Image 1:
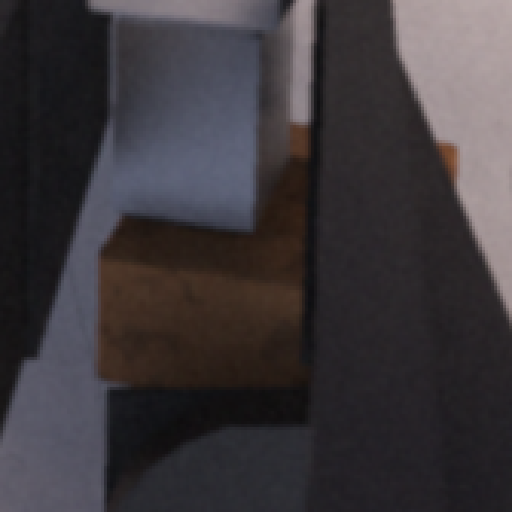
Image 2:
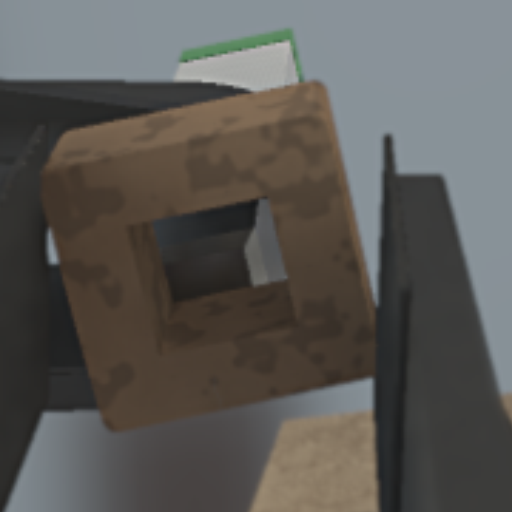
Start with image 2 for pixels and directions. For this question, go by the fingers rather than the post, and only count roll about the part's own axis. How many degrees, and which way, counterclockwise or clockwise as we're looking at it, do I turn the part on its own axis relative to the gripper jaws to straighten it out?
14 degrees clockwise
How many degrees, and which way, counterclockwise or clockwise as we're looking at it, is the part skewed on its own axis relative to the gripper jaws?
14 degrees counterclockwise
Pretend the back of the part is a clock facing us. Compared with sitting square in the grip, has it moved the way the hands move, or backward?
It has moved backward, 14°.
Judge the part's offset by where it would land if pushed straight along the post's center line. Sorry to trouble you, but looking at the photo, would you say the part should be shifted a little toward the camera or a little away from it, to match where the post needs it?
away
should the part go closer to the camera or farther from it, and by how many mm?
farther from the camera, 6.8 mm
